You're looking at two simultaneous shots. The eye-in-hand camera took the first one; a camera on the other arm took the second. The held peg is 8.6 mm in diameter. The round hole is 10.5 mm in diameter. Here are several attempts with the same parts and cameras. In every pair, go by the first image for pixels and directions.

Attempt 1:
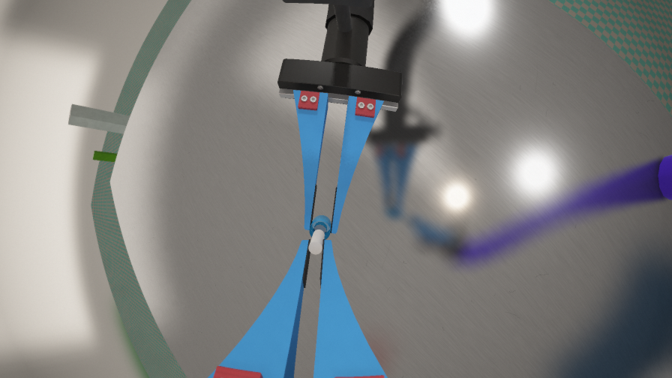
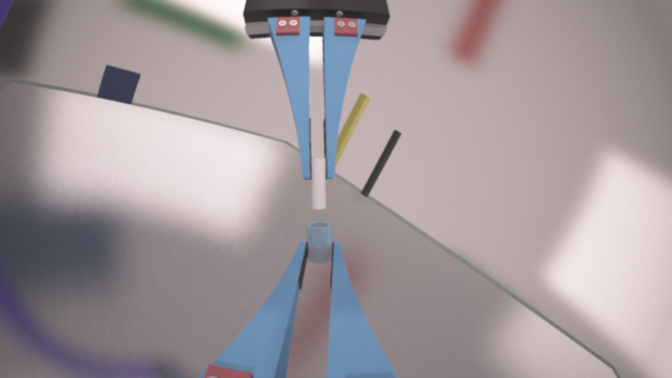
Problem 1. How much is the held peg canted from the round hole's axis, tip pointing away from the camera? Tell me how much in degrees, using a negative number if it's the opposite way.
0
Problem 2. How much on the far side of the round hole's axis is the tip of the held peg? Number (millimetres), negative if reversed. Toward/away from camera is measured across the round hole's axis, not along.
0.0
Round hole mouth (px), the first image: (319, 231)
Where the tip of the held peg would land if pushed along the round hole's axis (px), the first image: (319, 231)
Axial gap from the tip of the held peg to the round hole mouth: 11.4 mm

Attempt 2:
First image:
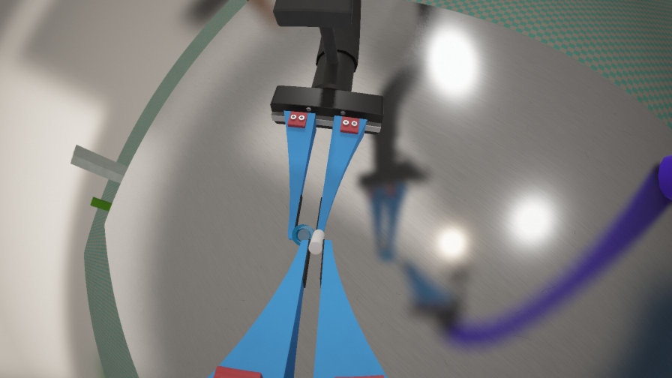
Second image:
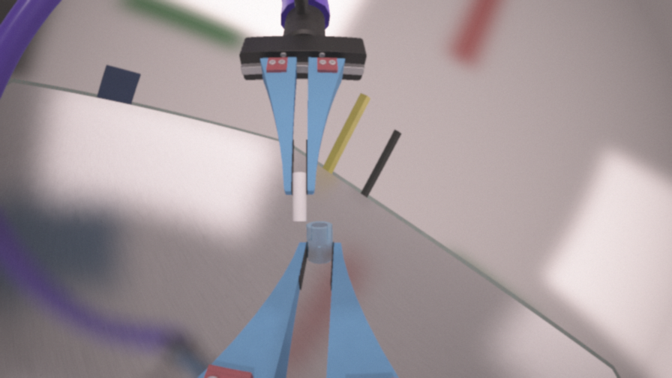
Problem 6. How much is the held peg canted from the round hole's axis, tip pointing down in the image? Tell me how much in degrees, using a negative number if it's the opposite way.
-16
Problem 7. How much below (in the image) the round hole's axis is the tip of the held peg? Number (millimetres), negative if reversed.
-0.2
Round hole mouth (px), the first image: (302, 235)
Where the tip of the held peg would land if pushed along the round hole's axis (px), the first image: (319, 235)
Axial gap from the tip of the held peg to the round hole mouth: 2.8 mm

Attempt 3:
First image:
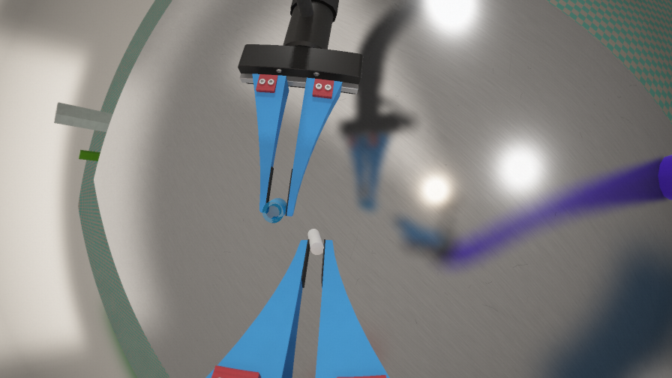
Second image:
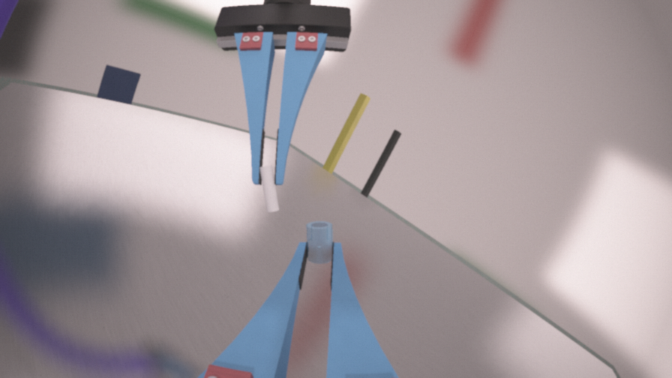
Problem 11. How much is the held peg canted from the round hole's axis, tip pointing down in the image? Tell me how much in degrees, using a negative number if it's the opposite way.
-2
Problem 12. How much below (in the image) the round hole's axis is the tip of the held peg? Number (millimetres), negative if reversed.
15.2
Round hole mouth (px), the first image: (272, 212)
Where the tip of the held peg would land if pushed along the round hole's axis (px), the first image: (313, 232)
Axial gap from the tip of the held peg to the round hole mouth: 6.4 mm
